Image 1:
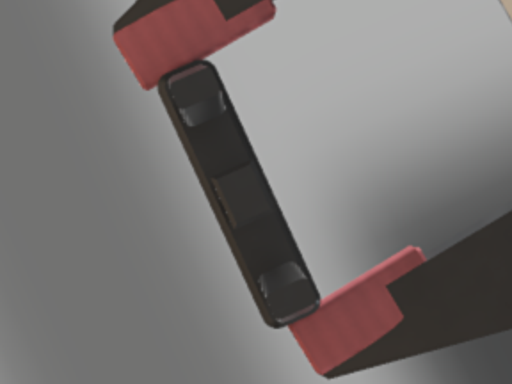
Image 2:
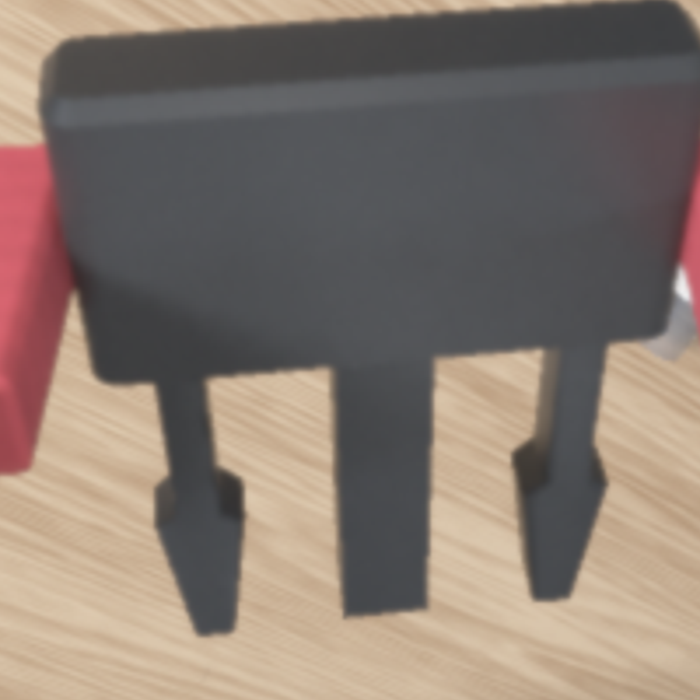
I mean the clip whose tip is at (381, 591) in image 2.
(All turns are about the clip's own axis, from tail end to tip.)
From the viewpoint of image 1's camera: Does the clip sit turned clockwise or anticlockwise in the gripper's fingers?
clockwise
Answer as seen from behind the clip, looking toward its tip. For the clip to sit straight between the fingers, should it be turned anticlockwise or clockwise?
clockwise
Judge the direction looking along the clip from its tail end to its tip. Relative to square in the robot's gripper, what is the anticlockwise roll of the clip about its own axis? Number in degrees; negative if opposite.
7
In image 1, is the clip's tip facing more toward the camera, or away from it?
toward
